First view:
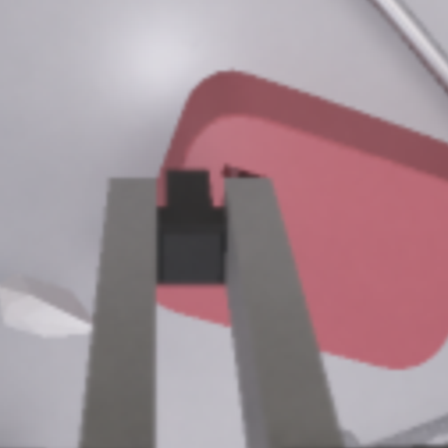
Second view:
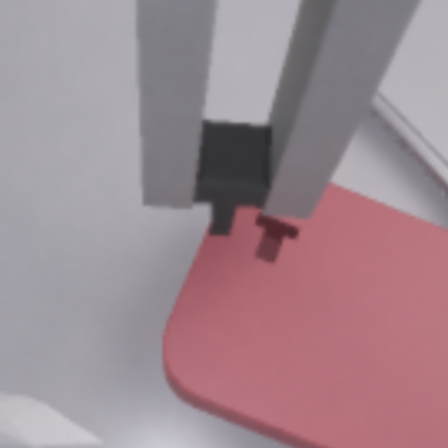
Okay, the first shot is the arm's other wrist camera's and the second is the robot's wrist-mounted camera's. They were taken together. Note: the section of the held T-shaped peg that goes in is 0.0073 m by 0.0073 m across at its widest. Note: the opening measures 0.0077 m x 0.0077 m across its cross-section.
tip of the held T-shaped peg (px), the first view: (186, 187)
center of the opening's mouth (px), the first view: (237, 188)
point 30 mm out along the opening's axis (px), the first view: (251, 283)
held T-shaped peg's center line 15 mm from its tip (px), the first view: (189, 227)
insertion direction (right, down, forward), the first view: [0.02, -0.50, 0.86]
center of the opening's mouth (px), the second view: (271, 240)
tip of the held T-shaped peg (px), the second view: (220, 215)
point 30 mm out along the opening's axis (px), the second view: (298, 179)
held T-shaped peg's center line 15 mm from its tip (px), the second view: (228, 180)
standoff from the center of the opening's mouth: 4.1 mm
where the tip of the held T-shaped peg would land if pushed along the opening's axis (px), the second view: (219, 222)
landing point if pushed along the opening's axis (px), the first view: (186, 176)
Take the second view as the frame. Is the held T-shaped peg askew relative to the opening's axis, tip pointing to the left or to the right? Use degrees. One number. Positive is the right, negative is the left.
0
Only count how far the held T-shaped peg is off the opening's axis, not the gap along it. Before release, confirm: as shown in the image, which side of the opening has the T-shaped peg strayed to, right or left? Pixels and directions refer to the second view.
Left
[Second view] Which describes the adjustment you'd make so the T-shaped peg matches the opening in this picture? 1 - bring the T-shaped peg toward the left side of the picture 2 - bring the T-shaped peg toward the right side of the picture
2
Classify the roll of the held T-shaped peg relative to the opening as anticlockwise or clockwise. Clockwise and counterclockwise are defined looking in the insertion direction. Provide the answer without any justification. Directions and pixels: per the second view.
anticlockwise
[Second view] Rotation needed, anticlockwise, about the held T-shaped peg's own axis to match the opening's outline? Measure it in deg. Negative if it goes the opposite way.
-18
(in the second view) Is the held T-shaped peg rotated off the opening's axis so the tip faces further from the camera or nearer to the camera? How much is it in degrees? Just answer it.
3 degrees nearer
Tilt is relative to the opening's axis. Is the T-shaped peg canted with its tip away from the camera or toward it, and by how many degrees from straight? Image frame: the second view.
Tip toward the camera, 3°
